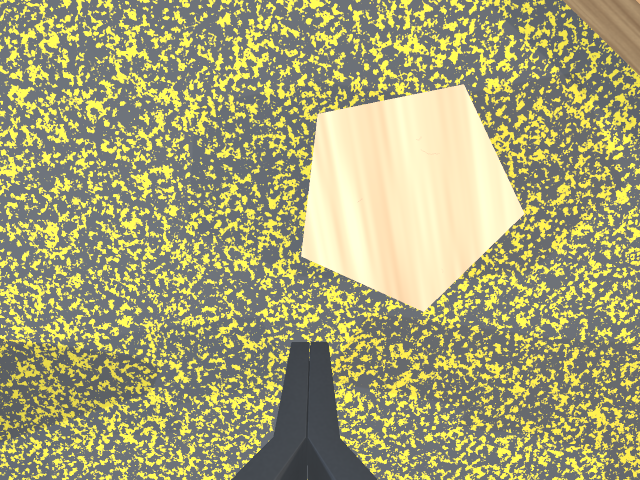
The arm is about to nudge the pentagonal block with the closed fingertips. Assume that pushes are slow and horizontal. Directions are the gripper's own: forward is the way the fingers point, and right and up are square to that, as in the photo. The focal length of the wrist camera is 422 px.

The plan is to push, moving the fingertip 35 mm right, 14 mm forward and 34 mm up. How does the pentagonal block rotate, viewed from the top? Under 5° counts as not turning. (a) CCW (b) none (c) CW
a

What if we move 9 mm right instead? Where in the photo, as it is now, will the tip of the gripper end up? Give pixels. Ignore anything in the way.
(342, 369)
